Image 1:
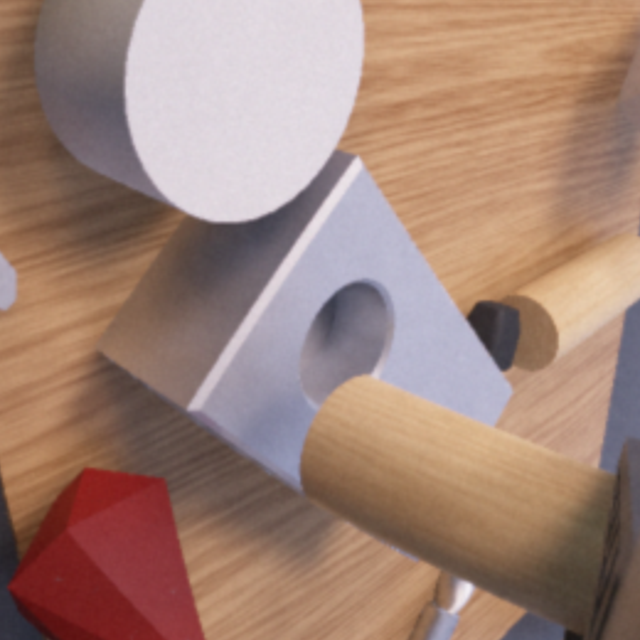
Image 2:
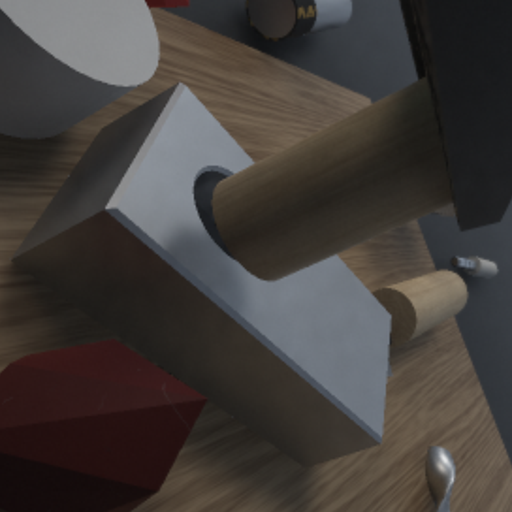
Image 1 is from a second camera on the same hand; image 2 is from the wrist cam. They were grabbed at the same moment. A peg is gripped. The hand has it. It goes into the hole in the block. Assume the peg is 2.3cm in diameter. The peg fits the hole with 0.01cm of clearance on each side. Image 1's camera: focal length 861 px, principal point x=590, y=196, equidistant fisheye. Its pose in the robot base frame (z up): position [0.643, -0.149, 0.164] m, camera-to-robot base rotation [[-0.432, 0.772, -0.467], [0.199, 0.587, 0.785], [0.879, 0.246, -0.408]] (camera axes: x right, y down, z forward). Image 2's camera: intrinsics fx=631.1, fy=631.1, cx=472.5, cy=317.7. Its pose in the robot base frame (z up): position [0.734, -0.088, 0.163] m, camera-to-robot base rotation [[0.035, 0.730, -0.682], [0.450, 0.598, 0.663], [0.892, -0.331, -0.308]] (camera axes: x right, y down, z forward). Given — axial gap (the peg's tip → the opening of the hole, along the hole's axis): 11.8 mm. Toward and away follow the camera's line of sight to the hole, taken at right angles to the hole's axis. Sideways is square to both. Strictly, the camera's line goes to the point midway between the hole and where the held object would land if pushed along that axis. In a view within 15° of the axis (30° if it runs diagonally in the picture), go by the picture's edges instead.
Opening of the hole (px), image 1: x=349, y=347
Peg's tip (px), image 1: x=347, y=442
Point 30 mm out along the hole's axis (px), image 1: x=491, y=410
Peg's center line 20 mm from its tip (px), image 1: x=450, y=491
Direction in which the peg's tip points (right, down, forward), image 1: [-0.89, -0.24, 0.38]
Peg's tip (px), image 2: x=253, y=230
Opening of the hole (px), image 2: x=235, y=215
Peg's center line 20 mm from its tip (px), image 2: x=332, y=192
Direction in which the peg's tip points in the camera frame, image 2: [-0.90, 0.34, 0.28]
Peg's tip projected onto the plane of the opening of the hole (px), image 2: x=210, y=250
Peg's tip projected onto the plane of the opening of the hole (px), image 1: x=295, y=414
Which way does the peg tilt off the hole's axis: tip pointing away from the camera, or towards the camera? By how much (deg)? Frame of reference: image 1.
Towards, 1°
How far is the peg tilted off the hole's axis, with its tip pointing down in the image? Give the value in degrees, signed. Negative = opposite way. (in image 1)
1
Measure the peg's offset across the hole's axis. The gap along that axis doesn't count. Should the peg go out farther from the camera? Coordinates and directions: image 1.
Yes
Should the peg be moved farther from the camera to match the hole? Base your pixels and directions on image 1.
Yes
